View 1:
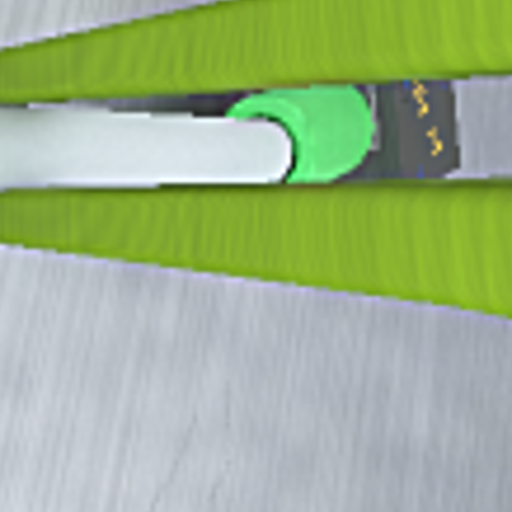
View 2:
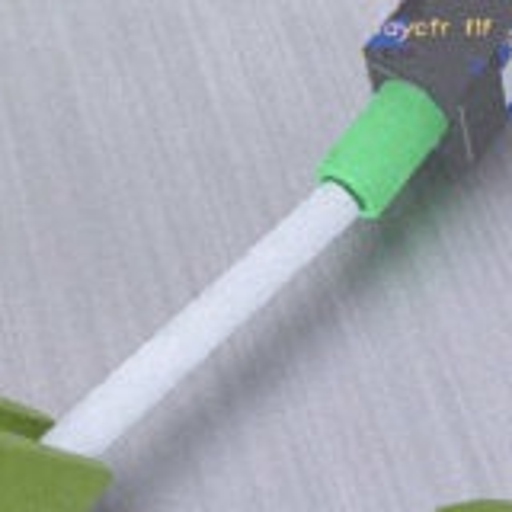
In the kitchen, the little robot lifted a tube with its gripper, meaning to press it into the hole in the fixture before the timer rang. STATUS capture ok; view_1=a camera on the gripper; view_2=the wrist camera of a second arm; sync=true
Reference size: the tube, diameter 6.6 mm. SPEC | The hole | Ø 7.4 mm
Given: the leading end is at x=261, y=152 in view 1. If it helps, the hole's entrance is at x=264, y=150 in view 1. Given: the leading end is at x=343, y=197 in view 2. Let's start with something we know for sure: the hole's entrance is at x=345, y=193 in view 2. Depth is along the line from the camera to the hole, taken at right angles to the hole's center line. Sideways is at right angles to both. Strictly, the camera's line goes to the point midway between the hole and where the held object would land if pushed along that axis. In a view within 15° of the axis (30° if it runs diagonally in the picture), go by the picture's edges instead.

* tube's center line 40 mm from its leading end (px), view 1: x=73, y=148
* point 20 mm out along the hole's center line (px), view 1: x=180, y=184
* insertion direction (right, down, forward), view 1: [0.40, -0.10, 0.91]
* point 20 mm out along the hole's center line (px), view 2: x=255, y=305
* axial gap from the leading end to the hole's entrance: 0.6 mm
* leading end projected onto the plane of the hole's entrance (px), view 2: x=346, y=194
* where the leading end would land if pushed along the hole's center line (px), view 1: x=264, y=151
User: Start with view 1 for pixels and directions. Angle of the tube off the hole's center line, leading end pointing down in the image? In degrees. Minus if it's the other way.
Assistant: 9
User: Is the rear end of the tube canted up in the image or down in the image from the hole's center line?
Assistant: up
